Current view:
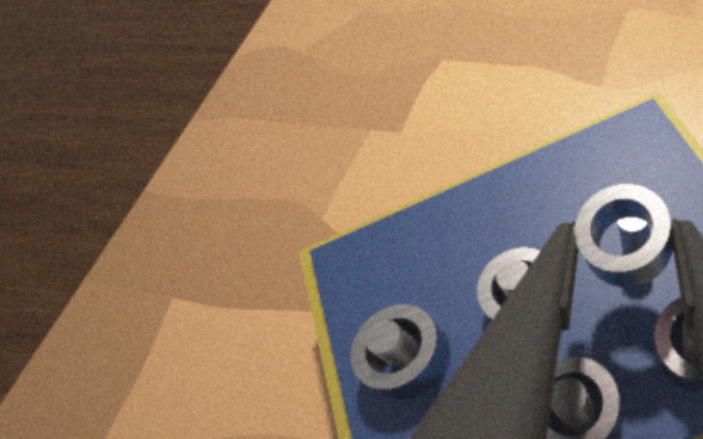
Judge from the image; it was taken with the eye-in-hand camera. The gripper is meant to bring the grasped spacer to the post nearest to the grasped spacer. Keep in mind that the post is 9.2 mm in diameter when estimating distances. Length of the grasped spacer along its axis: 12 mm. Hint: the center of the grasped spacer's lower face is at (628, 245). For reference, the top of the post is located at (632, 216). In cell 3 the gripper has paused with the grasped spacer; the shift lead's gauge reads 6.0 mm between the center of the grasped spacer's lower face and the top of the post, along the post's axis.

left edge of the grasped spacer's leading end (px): (585, 252)
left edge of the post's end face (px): (617, 218)
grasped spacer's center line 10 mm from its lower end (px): (622, 229)
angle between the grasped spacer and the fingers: 55°
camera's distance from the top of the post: 16.2 cm
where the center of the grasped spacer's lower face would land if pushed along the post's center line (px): (630, 255)
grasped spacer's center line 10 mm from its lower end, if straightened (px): (626, 226)
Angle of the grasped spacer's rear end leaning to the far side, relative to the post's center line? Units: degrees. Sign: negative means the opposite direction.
-4
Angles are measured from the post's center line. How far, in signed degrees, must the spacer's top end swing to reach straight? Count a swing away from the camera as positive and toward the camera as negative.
+4°
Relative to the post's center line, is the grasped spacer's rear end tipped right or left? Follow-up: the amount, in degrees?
left, 6°
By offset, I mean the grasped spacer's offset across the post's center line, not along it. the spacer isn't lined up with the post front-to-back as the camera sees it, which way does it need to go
back, away from the camera
